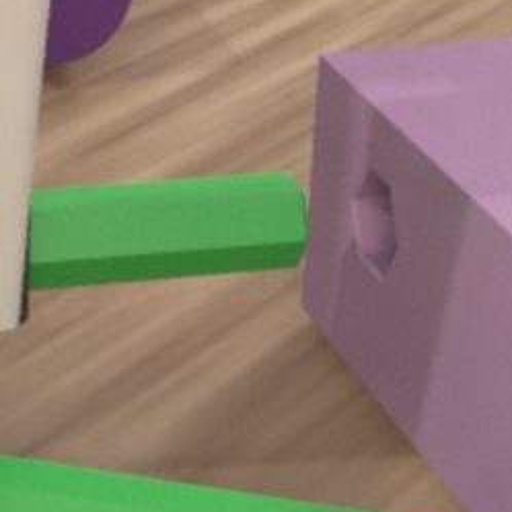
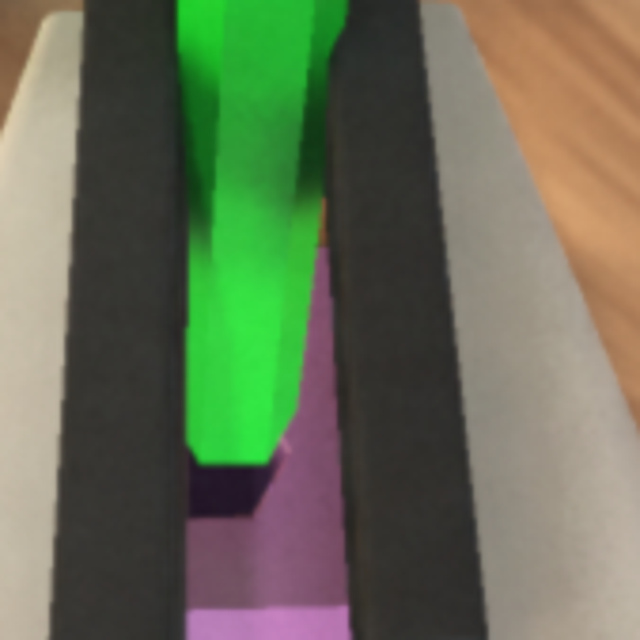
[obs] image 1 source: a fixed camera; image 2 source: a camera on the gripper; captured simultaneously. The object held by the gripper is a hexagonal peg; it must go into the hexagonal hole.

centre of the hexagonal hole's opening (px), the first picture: (373, 222)
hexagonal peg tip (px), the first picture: (297, 219)
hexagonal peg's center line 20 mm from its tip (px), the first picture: (89, 235)
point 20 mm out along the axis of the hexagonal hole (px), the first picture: (173, 244)
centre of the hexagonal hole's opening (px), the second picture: (215, 453)
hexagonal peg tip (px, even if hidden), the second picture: (232, 413)
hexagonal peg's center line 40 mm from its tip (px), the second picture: (257, 75)
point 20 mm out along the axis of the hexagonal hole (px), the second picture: (206, 315)
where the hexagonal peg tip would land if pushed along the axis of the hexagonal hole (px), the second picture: (234, 459)
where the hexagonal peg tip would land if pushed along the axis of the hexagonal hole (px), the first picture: (368, 211)

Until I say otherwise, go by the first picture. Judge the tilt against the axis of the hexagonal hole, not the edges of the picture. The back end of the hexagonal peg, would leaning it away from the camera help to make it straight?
No

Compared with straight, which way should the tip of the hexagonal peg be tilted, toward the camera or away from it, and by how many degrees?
Away from the camera, 3.0°

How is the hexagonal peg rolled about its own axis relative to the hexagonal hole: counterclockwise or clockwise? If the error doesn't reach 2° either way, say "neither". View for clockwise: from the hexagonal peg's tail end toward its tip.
neither

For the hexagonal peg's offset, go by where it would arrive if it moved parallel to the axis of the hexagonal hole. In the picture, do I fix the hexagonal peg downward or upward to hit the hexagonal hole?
Fix it downward in the picture.

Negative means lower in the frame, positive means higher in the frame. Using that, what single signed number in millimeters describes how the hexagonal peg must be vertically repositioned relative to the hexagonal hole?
-1.1 mm

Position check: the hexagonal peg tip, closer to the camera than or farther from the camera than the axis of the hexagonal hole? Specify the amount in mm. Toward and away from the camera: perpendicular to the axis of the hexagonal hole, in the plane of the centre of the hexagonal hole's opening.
farther, 1.0 mm

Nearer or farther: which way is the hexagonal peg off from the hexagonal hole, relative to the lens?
Farther

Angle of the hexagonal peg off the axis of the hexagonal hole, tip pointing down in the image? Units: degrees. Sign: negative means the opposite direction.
1.6
